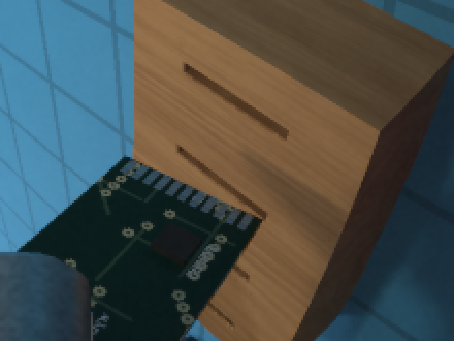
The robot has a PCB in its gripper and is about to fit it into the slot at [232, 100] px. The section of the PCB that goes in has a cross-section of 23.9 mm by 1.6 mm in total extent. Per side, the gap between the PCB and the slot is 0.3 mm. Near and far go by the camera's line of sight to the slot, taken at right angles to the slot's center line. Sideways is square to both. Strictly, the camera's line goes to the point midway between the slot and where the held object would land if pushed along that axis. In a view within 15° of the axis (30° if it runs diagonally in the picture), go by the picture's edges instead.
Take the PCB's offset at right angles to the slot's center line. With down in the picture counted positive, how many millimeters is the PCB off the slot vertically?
8.2 mm

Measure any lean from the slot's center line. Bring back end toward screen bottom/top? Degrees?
Toward screen top, 8.8°

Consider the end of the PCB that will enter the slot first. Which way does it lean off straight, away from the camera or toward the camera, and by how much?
Away from the camera, 18.1°

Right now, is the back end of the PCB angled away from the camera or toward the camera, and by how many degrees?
Toward the camera, 18.1 degrees

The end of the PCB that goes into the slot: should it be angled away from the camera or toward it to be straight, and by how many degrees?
Toward the camera, 18.1°

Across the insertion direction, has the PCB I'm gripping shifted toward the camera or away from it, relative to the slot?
It has shifted toward the camera.
